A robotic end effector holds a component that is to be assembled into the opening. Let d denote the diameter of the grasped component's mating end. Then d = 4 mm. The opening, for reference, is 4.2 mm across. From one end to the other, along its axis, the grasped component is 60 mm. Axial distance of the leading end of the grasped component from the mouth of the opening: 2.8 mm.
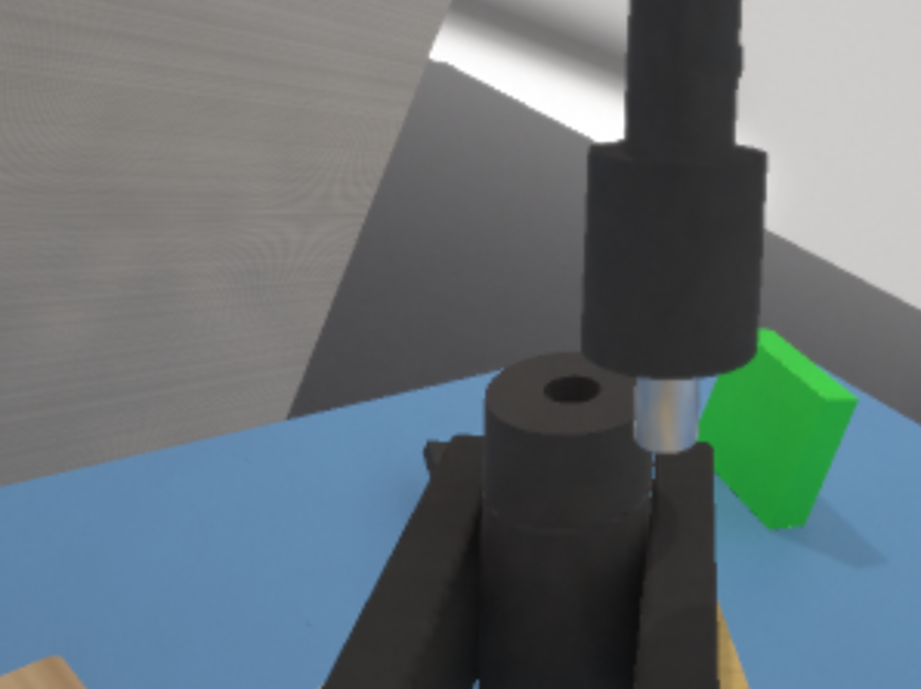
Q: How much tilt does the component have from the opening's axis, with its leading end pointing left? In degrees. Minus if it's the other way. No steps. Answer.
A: 0
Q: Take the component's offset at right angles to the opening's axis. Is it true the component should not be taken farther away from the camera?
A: No
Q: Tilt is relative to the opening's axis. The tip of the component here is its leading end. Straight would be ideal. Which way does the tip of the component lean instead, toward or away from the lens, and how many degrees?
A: Toward the lens, 4°
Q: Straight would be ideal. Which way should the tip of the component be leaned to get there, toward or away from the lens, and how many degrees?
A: Away from the lens, 4°
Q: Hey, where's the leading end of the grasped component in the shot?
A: [665, 438]
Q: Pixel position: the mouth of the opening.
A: [572, 389]
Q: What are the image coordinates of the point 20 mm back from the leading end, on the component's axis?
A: [680, 120]
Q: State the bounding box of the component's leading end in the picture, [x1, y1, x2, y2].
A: [633, 423, 697, 453]
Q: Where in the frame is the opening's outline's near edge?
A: [570, 403]
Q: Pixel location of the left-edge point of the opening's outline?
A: [543, 389]
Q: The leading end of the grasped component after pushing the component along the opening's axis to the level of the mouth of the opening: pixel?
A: [663, 479]
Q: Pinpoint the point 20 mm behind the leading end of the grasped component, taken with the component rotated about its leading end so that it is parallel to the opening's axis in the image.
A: [684, 124]
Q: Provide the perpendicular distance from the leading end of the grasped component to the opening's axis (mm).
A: 13.3 mm
